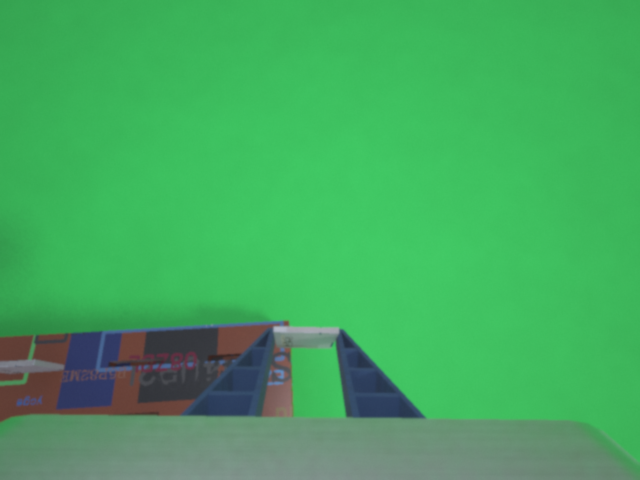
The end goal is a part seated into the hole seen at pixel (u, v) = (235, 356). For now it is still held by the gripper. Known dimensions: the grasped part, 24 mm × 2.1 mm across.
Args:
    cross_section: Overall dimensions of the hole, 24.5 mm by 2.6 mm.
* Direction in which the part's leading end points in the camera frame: [-0.05, 0.44, 0.90]
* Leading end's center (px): (304, 345)
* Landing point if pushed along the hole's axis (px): (304, 347)
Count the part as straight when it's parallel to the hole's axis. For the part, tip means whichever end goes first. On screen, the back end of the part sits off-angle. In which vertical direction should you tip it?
Down
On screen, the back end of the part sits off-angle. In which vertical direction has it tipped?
Up
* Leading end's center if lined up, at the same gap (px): (232, 354)
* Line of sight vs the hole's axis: 13°
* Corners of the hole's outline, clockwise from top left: (207, 355), (262, 352), (262, 358), (207, 361)
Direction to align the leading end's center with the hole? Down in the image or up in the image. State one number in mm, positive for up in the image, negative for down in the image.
-4
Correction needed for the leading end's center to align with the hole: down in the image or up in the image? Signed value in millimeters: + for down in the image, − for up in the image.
4
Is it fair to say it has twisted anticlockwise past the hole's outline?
No
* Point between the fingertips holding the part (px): (305, 336)
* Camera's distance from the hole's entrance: 17.9 cm
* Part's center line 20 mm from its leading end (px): (305, 336)
